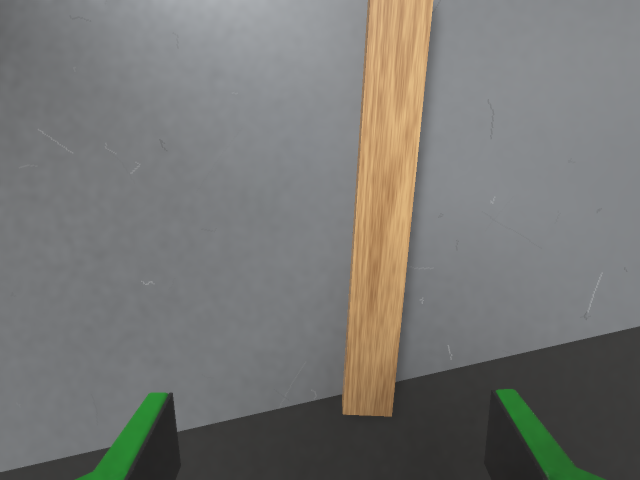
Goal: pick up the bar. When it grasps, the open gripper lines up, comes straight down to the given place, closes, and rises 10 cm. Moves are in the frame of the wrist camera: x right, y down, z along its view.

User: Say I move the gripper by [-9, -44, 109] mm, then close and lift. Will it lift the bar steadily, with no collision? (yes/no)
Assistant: no
